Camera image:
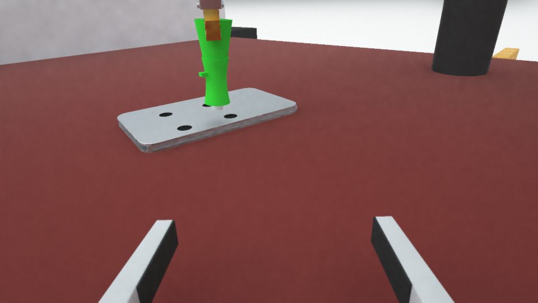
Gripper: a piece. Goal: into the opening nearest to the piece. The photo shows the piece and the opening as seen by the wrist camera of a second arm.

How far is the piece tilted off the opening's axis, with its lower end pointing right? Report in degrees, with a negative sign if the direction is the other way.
-3
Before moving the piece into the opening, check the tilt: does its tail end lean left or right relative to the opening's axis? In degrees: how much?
3 deg right
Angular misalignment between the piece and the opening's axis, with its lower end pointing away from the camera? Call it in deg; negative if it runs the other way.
0
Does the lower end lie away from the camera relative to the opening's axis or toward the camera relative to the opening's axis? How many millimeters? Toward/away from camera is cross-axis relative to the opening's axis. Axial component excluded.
Hard to tell from this view: somewhere between 12.0 mm toward and 1.0 mm away. I'd look again from closer, or from another side.
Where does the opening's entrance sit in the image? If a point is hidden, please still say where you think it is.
(230, 116)
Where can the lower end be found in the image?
(217, 108)
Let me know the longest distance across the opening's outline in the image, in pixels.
13
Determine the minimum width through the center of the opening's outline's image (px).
4
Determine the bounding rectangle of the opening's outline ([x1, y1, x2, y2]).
[223, 113, 237, 118]
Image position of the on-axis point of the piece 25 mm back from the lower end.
(216, 81)
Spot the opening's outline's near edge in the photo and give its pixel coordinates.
(230, 118)
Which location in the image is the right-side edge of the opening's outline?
(237, 115)
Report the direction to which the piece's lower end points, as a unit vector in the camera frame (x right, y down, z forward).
[-0.03, 0.90, 0.44]
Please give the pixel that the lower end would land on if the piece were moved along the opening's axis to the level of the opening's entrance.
(218, 117)
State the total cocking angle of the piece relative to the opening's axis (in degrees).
3
